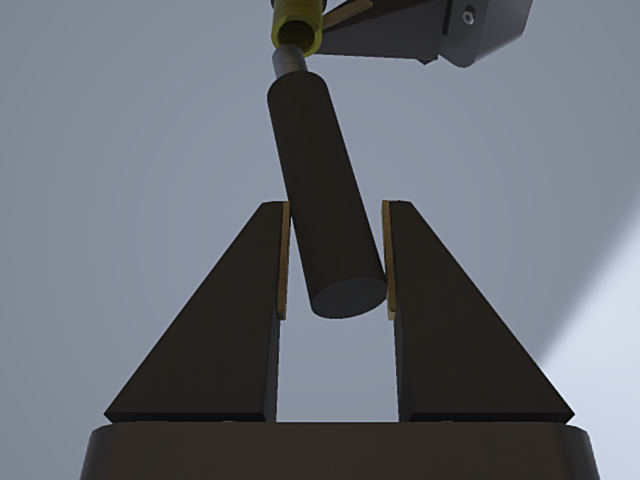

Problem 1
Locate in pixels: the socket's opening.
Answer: (296, 37)
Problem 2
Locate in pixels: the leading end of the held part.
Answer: (287, 56)
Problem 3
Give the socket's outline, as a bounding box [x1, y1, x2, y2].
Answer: [278, 21, 314, 53]
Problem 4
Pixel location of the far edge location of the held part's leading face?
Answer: (286, 69)
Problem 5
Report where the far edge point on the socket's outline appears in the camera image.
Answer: (295, 53)
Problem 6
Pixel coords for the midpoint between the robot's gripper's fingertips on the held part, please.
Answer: (336, 205)
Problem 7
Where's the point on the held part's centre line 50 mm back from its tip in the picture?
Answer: (319, 180)
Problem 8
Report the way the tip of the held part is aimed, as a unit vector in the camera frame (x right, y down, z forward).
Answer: [-0.20, -0.80, 0.56]
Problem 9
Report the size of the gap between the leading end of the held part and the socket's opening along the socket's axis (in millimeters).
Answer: 2.5 mm
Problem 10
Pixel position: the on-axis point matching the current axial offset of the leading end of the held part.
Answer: (296, 42)
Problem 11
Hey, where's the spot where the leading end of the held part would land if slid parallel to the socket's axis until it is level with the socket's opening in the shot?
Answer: (287, 51)
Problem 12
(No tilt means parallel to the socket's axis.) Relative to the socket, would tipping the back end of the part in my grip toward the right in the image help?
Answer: No
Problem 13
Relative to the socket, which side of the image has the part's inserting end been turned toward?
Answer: Left
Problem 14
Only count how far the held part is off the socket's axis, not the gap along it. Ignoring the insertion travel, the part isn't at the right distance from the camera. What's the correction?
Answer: Bring it closer to the camera.
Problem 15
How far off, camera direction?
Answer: 5.3 mm too far from the camera.
